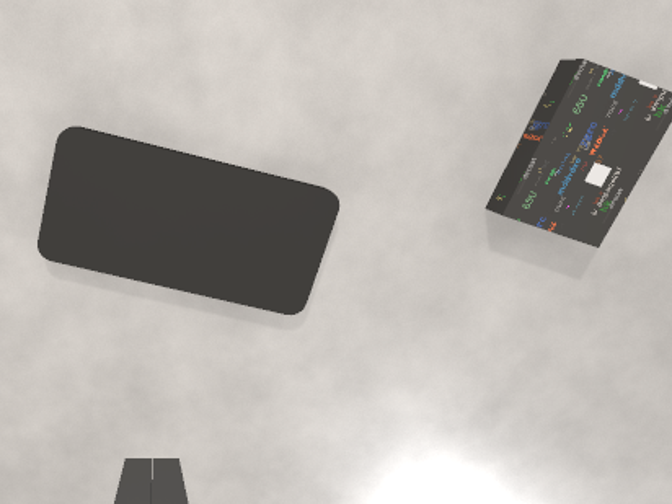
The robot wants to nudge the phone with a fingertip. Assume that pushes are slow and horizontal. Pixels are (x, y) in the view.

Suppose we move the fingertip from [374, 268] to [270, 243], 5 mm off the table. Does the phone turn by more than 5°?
No

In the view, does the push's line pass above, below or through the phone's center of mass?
Through it

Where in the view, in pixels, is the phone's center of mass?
[186, 224]

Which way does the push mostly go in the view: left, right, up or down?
left
